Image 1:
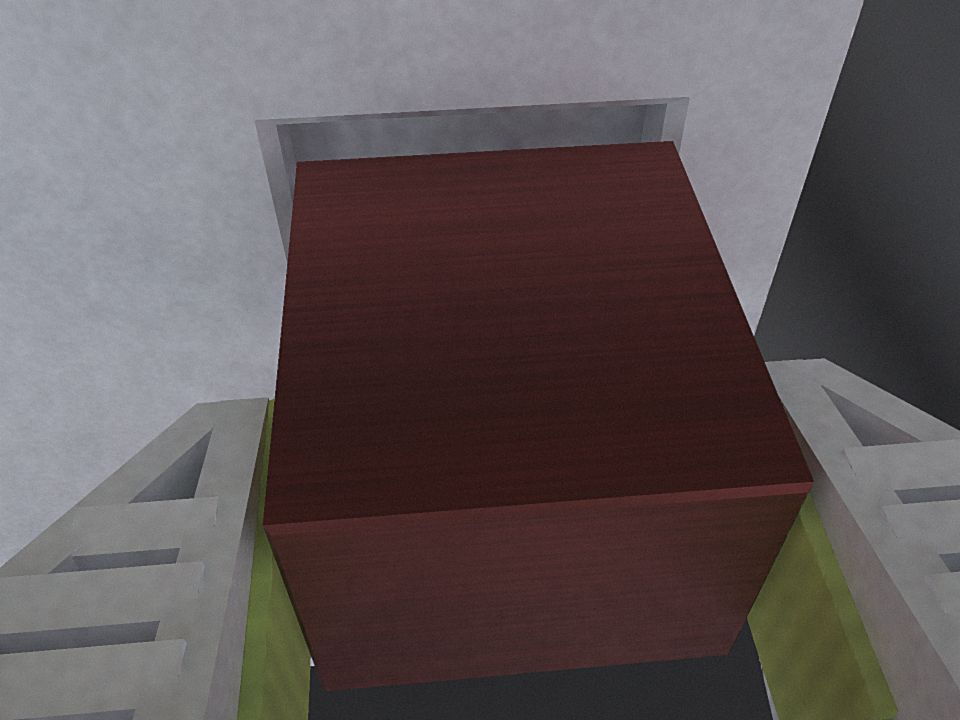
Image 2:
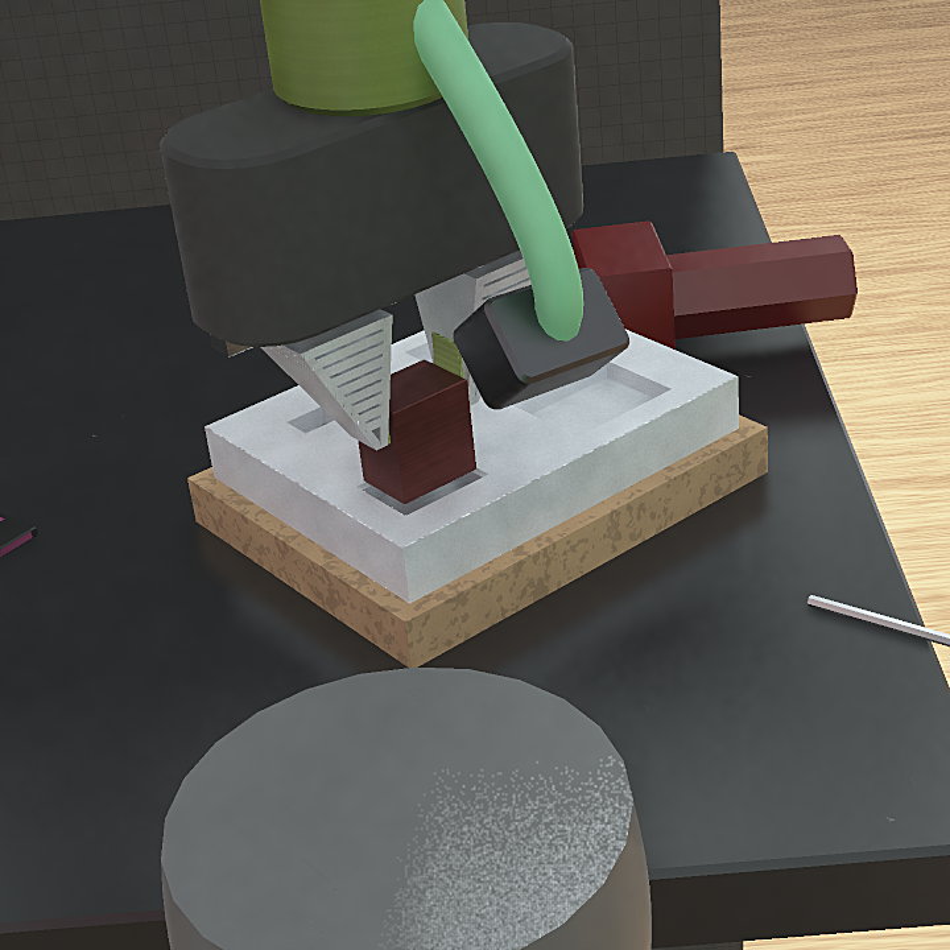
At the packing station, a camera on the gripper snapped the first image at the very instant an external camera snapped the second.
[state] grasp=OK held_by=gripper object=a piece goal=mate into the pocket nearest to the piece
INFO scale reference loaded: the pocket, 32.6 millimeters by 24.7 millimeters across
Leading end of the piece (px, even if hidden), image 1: (487, 254)
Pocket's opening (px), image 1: (477, 239)
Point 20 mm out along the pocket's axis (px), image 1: (499, 406)
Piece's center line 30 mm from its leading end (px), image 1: (527, 544)
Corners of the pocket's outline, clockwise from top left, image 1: (274, 134), (671, 112), (634, 321), (319, 343)
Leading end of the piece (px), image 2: (420, 475)
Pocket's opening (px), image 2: (422, 480)
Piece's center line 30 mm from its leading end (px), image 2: (410, 397)
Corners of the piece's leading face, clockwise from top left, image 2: (365, 481), (435, 448), (475, 469), (404, 504)
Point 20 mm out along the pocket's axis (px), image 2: (416, 428)
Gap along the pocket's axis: 2.2 mm
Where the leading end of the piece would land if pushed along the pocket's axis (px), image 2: (421, 481)
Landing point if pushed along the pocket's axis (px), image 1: (484, 238)
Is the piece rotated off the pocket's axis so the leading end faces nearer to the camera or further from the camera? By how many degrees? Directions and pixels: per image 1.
0°
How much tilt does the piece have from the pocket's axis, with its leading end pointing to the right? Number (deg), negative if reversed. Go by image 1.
0
